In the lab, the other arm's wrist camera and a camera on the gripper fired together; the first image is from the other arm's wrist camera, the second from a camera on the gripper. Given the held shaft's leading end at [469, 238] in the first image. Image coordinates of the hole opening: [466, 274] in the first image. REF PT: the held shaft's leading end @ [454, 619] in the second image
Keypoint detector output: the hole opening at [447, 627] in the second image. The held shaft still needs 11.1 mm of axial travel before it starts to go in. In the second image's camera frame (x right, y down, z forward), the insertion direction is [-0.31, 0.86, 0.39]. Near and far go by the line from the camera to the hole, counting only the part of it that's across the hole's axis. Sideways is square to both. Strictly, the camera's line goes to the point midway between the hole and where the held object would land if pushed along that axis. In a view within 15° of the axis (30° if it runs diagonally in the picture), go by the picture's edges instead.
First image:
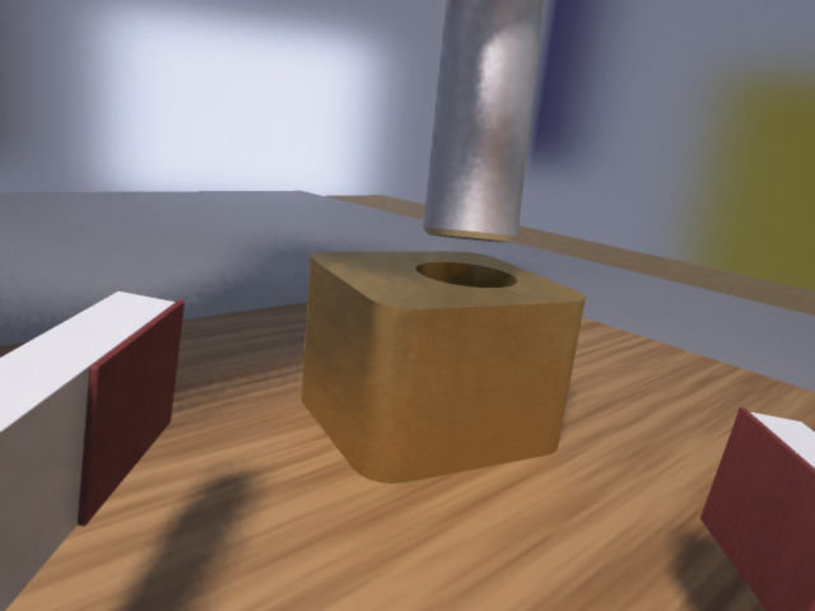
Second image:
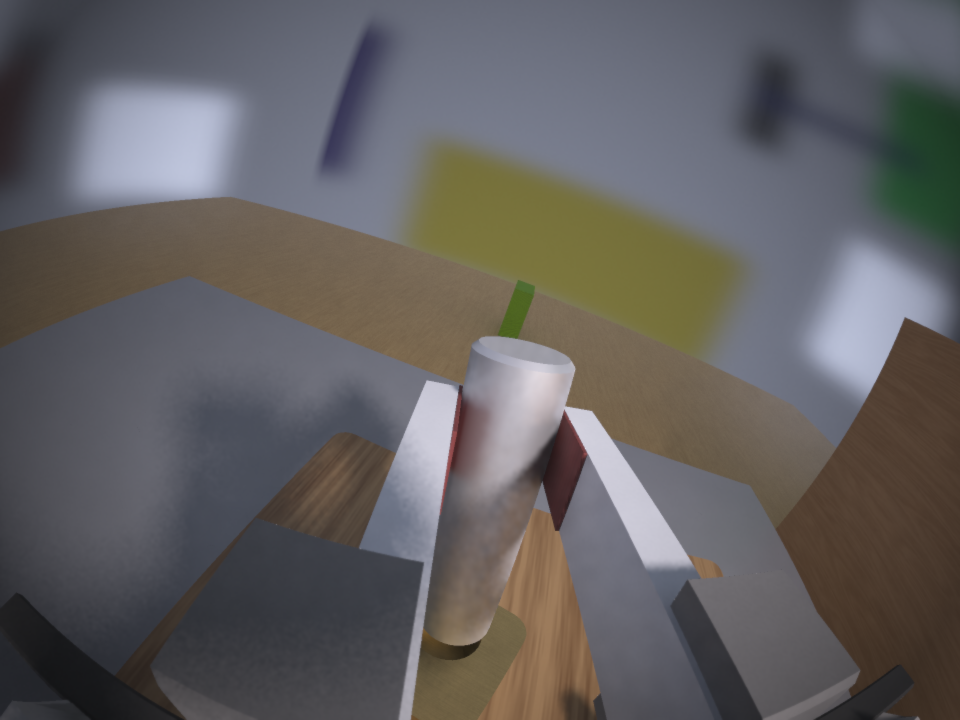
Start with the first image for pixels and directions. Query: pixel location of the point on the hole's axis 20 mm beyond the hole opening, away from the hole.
[475, 208]

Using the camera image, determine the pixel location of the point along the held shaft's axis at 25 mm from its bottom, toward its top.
[478, 153]

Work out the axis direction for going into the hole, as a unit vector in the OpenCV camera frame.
[-0.11, 0.96, 0.26]

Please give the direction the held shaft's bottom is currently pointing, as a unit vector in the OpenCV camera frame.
[-0.10, 0.99, 0.07]

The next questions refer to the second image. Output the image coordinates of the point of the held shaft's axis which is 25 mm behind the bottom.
[465, 580]

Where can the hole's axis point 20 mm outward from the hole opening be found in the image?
[460, 607]

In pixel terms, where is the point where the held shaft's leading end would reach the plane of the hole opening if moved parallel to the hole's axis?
[447, 630]

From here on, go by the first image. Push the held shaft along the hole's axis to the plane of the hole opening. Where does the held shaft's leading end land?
[464, 274]

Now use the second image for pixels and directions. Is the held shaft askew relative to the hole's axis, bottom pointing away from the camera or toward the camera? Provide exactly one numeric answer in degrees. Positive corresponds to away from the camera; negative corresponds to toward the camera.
-6

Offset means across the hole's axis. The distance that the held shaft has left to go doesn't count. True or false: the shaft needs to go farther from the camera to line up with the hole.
True

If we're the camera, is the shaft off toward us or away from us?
toward us

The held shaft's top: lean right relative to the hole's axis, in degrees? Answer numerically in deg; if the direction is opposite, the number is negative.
-10

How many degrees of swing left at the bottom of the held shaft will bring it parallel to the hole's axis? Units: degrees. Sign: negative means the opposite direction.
10
